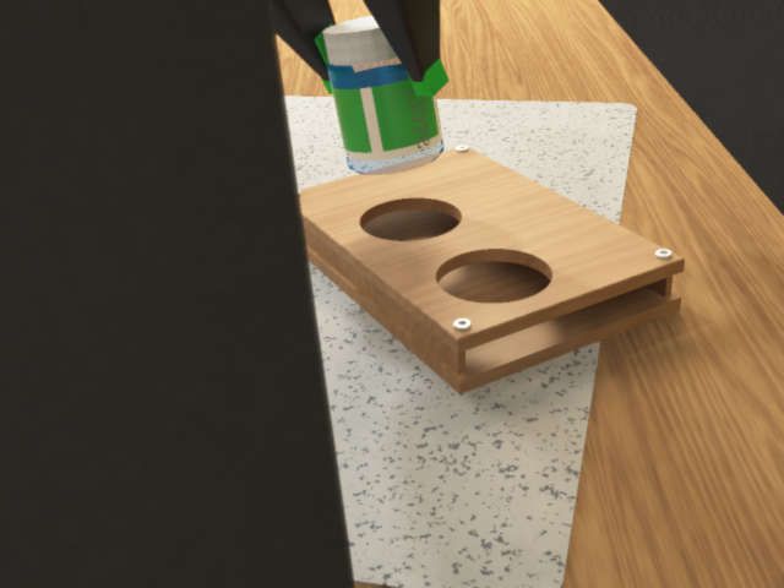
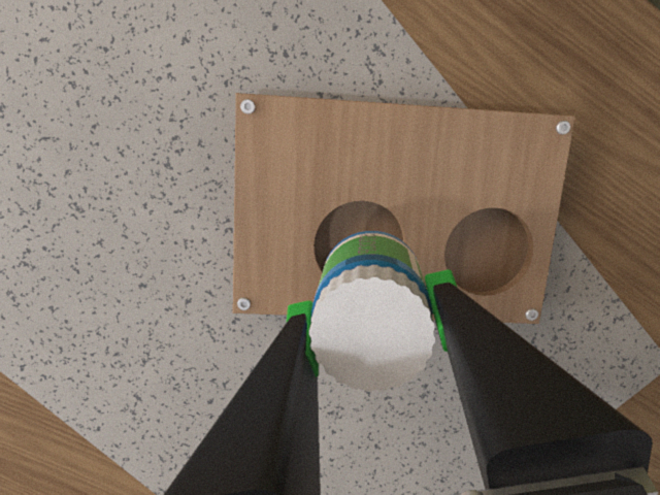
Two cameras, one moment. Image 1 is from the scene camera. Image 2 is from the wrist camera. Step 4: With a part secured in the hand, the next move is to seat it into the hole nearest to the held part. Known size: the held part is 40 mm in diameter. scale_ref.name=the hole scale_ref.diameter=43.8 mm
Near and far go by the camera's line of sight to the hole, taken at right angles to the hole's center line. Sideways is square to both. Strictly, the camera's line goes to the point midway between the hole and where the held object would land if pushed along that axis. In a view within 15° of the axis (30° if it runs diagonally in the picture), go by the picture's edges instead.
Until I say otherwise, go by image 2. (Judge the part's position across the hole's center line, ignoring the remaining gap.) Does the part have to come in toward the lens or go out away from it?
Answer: in

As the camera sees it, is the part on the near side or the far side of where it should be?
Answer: the far side

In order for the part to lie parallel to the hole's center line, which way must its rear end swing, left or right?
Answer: Right

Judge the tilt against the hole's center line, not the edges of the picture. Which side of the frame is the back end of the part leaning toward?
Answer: Left
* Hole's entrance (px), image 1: (410, 218)
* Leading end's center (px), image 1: (396, 160)
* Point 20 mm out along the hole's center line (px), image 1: (407, 174)
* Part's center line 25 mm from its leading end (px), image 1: (385, 100)
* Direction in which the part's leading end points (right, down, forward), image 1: [0.18, 0.90, 0.39]
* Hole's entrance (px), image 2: (360, 246)
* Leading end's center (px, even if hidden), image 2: (371, 276)
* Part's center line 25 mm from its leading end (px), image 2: (371, 298)
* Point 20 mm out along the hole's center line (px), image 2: (365, 257)
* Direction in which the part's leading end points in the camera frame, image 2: [0.09, -0.27, 0.96]
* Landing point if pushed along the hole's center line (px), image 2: (363, 259)
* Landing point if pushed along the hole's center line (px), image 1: (400, 223)

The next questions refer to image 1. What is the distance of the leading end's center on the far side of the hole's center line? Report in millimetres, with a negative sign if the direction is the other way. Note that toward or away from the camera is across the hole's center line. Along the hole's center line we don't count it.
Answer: -4.4

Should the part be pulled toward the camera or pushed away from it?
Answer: pushed

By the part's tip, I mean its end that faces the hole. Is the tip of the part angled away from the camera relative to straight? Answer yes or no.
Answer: no
